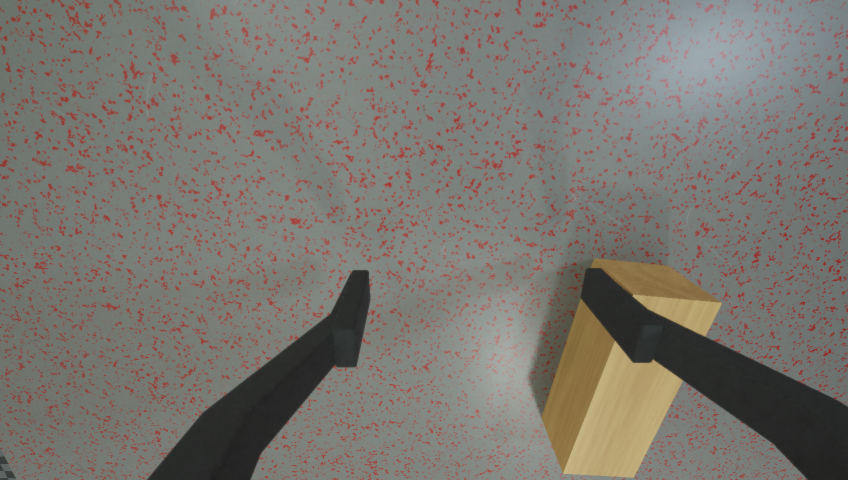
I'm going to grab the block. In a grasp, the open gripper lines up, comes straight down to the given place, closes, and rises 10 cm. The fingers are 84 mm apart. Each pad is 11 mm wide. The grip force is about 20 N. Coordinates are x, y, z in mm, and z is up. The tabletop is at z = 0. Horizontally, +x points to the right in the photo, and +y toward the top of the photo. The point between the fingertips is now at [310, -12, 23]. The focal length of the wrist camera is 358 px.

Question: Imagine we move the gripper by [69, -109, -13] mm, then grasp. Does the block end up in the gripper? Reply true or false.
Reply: false

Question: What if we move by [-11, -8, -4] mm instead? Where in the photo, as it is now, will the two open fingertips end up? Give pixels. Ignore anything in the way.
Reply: [344, 296] and [548, 294]

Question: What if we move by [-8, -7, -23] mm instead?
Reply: [359, 273] and [541, 271]

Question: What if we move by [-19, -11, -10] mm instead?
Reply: [330, 296] and [525, 294]

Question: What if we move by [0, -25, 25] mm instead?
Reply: [366, 382] and [600, 378]
